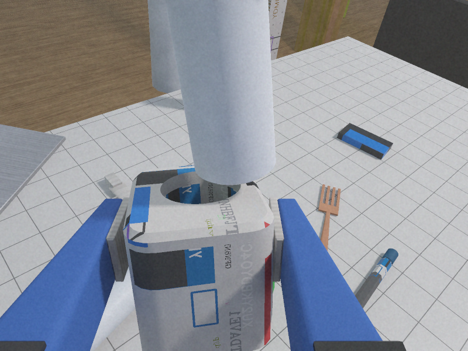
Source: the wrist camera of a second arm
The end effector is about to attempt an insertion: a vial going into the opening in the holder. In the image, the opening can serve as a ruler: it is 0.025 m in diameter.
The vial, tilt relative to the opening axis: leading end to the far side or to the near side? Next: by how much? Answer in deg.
Far side, 8 deg
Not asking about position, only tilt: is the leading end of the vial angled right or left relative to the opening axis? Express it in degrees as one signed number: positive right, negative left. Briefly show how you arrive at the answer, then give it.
Leading end at (235, 165)
30 mm back along its center line: (224, 64)
If it were straight, that would be at (232, 60)
The difference has a component of 9.5 px left
At about 3.8 px/mm, that's 9.5 / 3.8 = 2.5 mm
Its tail end leans asin(2.5 / 30) = 5° that way, so its leading end points right
=> 5
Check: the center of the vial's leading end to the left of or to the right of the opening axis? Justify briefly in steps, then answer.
Leading end at (235, 165), opening at (200, 185)
Gap along the axis ≈ 7.5 mm
Pushed straight in, it lands at (235, 188)
Its miss has a component of 35.1 px right
Scale that way ≈ 3.24 px/mm
Offset = 35.1 / 3.24 = 10.8 mm
=> Right
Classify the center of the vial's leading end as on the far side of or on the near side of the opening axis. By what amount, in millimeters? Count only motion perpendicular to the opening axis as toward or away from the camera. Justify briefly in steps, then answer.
Leading end at (235, 165), opening at (200, 185)
Gap along the axis ≈ 7.5 mm
Pushed straight in, it lands at (235, 188)
Its miss has a component of 3.8 px to the near side
Scale that way ≈ 1.33 px/mm
Offset = 3.8 / 1.33 = 2.9 mm
=> Near side, 2.9 mm
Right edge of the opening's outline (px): (240, 184)
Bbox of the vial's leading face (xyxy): [199, 148, 271, 185]
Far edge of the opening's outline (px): (201, 170)
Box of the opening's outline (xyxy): [160, 170, 240, 204]
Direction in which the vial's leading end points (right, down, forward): [0.10, 0.85, 0.51]
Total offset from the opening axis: 11.2 mm
